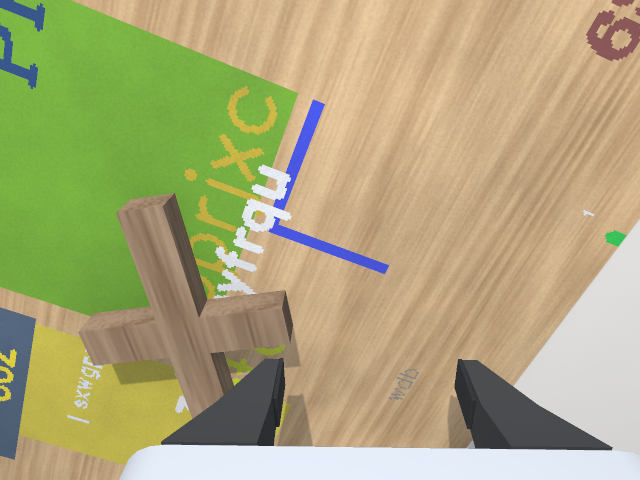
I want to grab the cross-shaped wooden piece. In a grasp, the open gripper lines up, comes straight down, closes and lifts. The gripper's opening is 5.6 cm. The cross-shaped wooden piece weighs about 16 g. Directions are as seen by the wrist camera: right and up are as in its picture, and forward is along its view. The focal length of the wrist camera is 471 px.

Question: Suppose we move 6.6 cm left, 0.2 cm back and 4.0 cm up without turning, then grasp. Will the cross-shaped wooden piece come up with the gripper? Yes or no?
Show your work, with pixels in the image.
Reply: Open fingertips: (80, 252) and (251, 251)
Their height above the table: 0.8 cm
Way in: clear.
The fingers overlap it by 0.4 cm from their tips.
Width at the pads: 1.5 cm
Once gripped, the pads press on it head-on.
Weight: about 16 g
Center of mass: (188, 328), 3.2 cm horizontally from the middle of where it's gripped
The pads can hold that.
Answer: Yes

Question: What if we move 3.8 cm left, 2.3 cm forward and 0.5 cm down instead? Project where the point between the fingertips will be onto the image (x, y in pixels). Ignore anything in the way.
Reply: (263, 368)
